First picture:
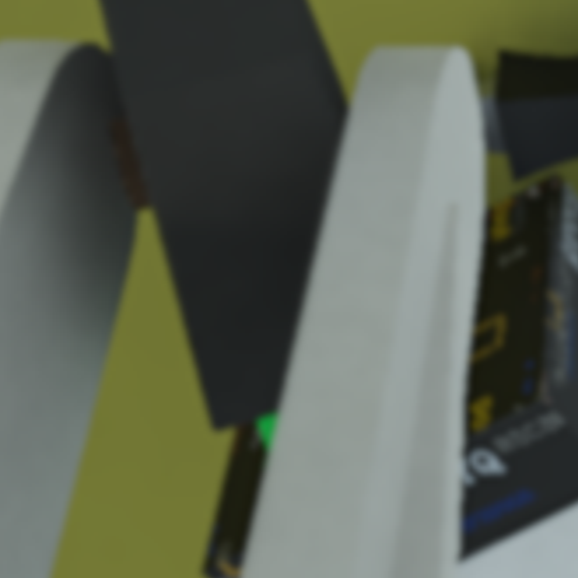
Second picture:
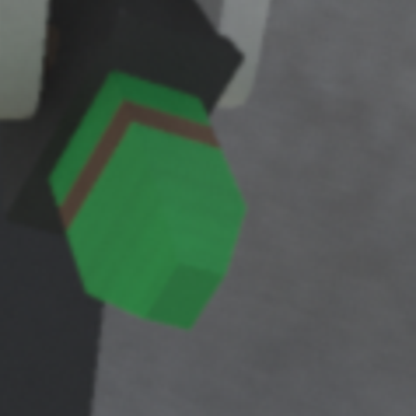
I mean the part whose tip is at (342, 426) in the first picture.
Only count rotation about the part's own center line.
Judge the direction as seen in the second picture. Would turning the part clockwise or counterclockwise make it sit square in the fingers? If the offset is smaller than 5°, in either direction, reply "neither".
Counterclockwise
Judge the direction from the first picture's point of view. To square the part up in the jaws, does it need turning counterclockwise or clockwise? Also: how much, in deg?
22.5° clockwise
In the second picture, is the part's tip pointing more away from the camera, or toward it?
Toward
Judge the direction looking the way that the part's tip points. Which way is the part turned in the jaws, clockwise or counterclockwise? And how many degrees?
22.5° counterclockwise
